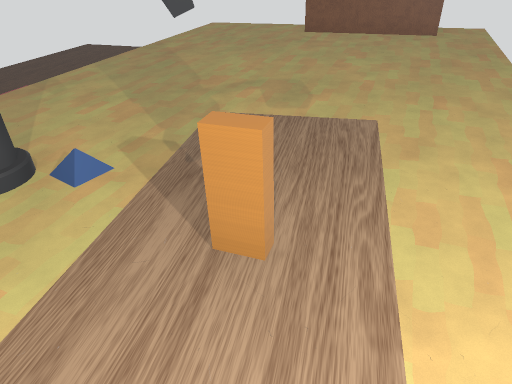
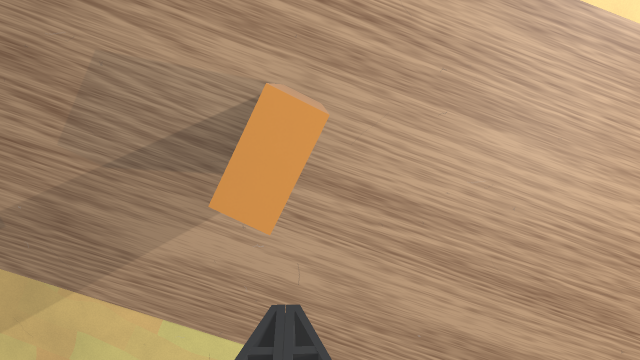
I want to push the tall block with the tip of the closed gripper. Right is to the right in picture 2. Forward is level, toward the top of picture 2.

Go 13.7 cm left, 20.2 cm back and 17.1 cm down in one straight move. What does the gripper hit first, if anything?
Nothing
